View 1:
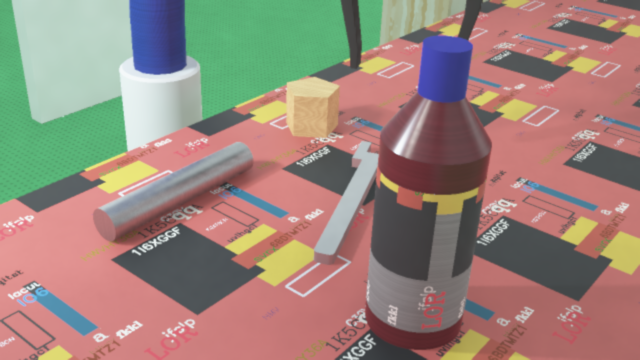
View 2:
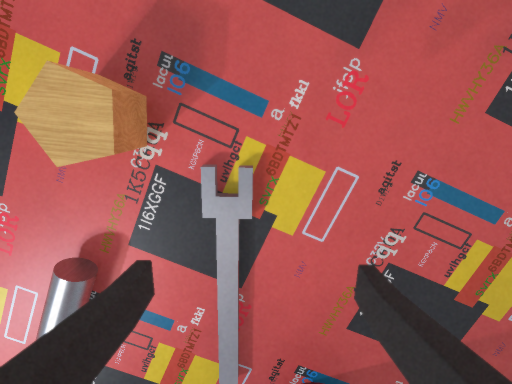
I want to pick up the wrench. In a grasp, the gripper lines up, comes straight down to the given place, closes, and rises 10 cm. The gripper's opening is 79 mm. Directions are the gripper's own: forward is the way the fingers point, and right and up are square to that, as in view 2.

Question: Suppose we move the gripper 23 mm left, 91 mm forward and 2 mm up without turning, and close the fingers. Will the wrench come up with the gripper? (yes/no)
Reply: yes
